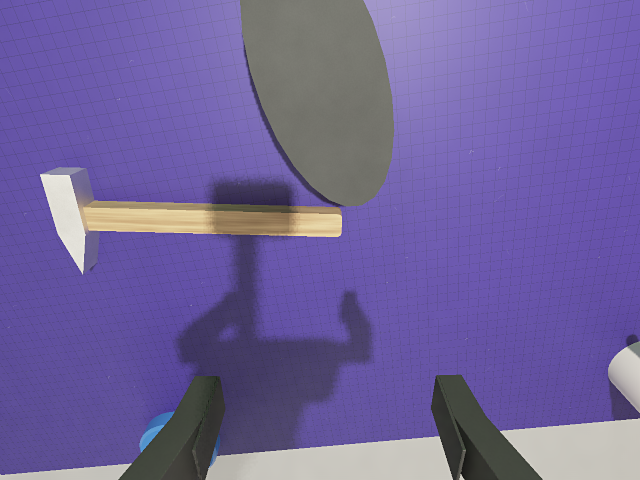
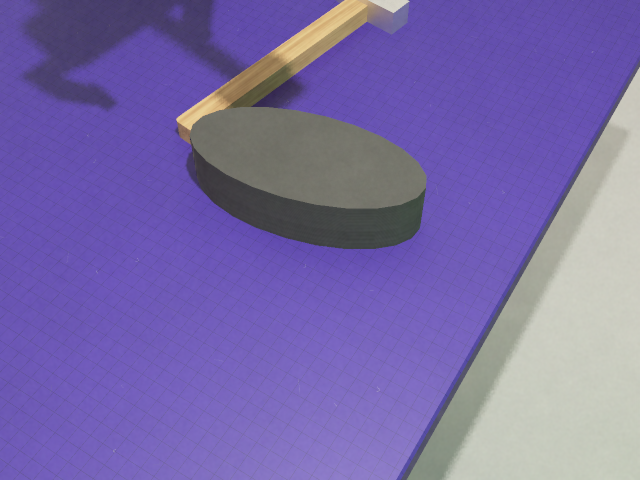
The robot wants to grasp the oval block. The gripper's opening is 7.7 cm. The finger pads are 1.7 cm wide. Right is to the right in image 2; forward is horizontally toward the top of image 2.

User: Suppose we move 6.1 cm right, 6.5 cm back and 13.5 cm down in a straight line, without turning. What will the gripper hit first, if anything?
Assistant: Nothing
